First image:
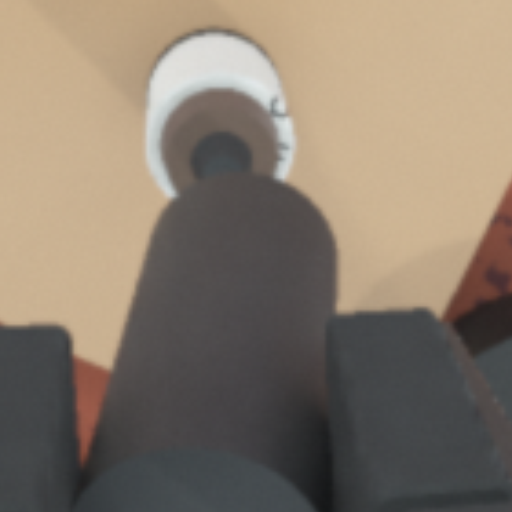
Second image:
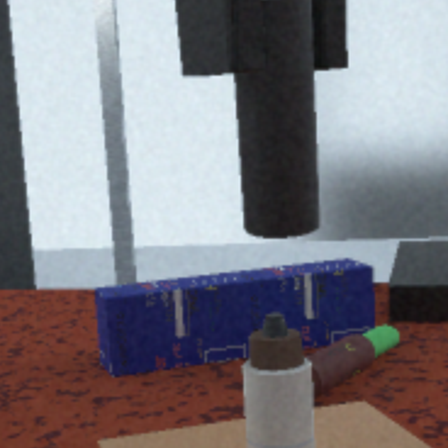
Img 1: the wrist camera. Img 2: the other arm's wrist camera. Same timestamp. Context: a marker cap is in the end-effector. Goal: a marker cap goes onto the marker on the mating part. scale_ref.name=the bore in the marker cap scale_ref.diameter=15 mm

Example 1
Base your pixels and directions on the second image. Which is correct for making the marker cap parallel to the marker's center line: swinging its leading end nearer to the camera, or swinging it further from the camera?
nearer
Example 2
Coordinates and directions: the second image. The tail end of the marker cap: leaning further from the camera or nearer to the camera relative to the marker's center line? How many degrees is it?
nearer, 8 degrees
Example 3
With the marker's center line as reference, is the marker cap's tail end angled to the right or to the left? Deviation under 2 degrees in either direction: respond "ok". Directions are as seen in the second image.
ok
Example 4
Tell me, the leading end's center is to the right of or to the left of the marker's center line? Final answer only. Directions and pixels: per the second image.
right
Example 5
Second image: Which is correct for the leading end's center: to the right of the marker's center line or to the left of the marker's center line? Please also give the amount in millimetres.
right, 3.0 mm
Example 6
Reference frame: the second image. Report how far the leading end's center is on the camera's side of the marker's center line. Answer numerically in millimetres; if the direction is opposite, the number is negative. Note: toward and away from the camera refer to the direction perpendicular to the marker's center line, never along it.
1.2
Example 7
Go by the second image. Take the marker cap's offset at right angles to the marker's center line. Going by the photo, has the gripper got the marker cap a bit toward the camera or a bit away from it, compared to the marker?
A bit toward the camera, 1.2 mm.
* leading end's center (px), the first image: x=243, y=258
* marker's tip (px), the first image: x=223, y=172
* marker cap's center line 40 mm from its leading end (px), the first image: x=212, y=457
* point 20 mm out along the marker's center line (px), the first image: x=228, y=224
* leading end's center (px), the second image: x=282, y=227
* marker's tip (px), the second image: x=274, y=315
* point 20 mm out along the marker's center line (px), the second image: x=270, y=237
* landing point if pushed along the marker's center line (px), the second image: x=286, y=315
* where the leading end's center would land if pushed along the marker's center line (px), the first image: x=234, y=197
